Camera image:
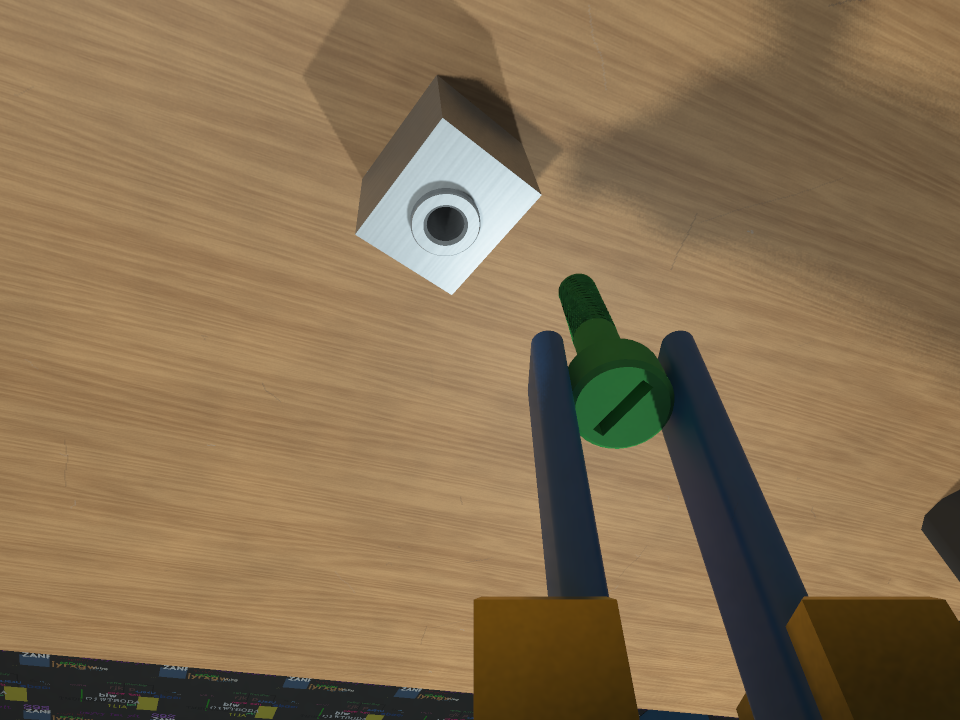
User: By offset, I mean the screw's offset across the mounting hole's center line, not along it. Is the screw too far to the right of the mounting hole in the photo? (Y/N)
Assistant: Y
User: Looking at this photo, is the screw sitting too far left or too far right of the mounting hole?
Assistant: It's sitting too far right.
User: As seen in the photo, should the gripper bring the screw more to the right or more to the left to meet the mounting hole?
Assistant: It should bring it more to the left.
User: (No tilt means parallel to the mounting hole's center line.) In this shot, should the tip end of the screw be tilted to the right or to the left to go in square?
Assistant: It should be tilted to the left.
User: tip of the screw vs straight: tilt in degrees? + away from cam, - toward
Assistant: +12°
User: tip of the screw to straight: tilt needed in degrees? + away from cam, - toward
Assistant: -12°
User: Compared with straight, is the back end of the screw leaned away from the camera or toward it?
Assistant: Toward the camera
